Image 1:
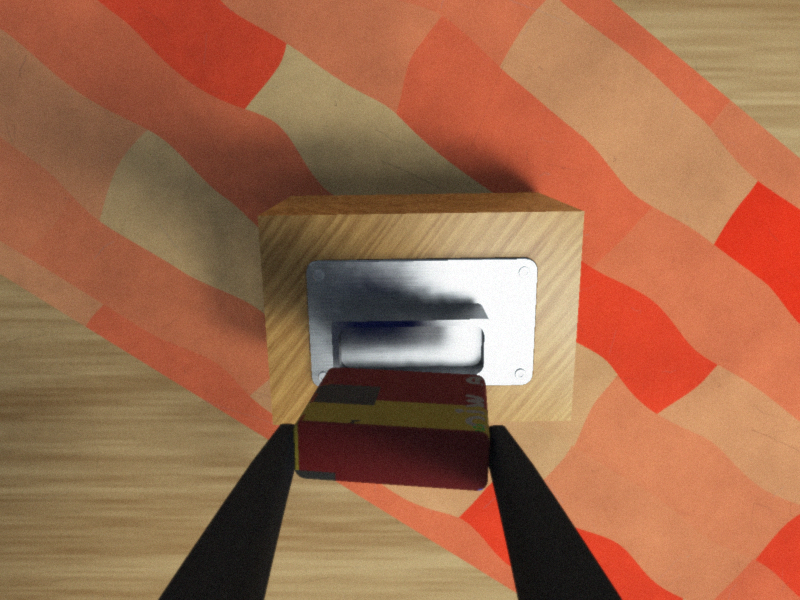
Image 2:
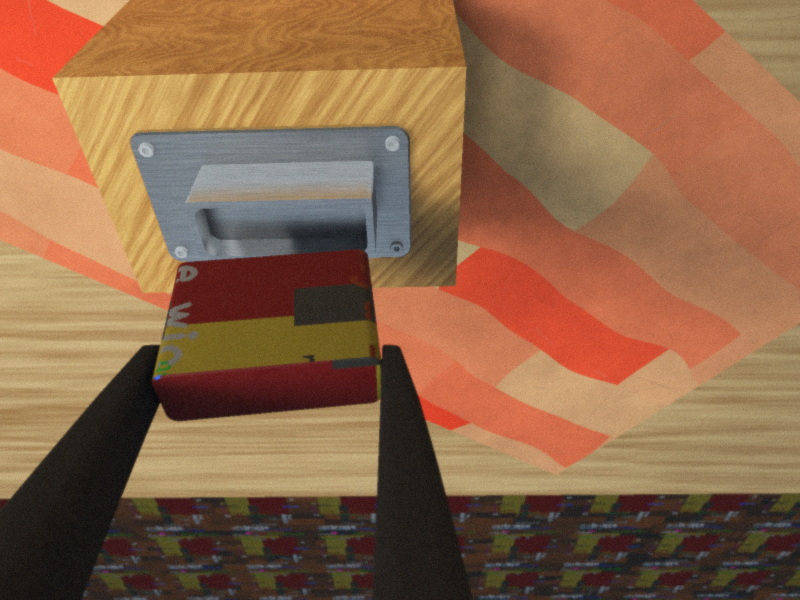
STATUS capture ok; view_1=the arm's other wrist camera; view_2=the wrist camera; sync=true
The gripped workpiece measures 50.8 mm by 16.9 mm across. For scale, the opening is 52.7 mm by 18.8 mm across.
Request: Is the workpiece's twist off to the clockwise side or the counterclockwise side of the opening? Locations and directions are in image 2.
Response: clockwise
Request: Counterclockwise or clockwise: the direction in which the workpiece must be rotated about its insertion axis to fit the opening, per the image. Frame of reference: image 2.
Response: counterclockwise
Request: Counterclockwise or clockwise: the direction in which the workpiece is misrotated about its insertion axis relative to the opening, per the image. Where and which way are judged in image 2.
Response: clockwise
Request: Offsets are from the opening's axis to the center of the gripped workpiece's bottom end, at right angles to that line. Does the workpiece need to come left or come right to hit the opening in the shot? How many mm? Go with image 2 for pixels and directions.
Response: Left, 1.3 mm
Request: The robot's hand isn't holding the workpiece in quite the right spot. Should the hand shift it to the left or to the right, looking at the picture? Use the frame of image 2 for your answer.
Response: It should shift it to the left.
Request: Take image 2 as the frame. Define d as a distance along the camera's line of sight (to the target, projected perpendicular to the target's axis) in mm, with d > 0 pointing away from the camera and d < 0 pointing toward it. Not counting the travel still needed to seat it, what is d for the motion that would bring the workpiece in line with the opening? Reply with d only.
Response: 5.3
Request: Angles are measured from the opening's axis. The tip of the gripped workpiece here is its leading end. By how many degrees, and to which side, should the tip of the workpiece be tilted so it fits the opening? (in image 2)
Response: 6° to the right
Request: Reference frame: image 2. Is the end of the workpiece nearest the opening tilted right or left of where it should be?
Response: left
